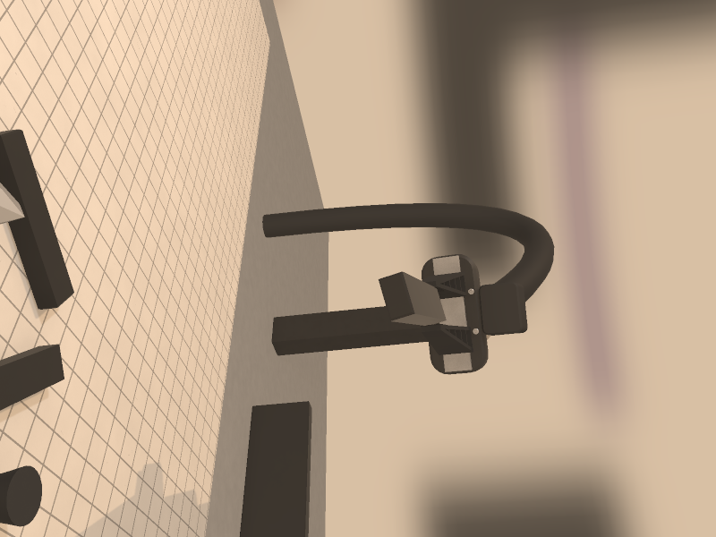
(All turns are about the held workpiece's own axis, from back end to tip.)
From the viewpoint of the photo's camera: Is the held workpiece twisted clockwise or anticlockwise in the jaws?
anticlockwise
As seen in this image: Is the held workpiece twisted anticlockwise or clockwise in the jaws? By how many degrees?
11 degrees anticlockwise
